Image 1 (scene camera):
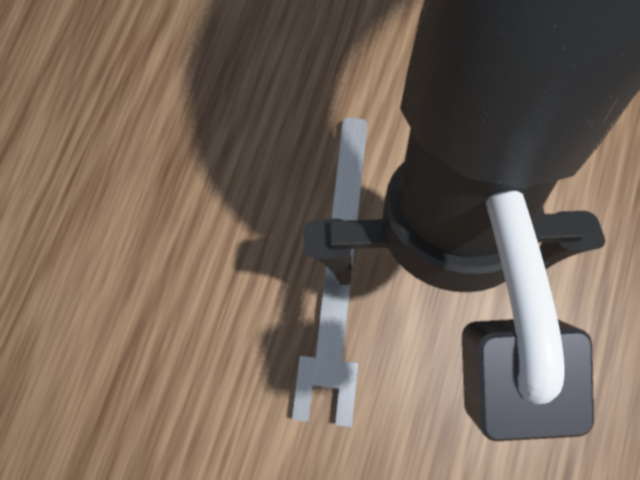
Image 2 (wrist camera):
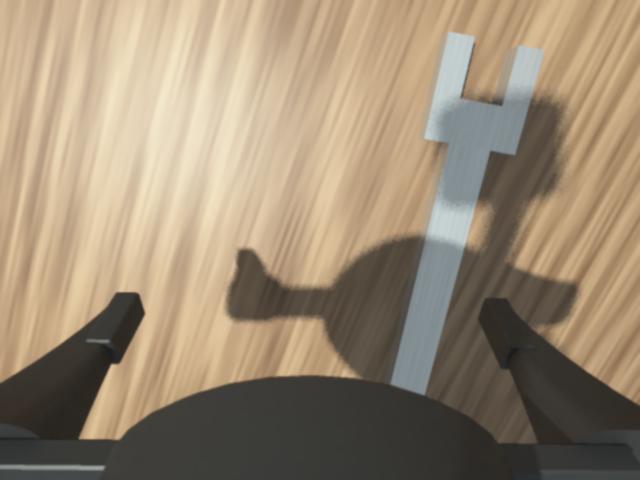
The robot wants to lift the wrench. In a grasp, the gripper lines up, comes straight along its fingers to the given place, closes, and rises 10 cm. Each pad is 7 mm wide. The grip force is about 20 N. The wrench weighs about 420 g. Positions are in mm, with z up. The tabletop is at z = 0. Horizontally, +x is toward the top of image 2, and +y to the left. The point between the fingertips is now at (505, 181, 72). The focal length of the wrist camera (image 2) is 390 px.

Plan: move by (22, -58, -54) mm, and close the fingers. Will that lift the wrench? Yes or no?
No

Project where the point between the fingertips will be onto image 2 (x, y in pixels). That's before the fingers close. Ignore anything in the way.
(445, 209)

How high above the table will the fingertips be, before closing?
17 mm
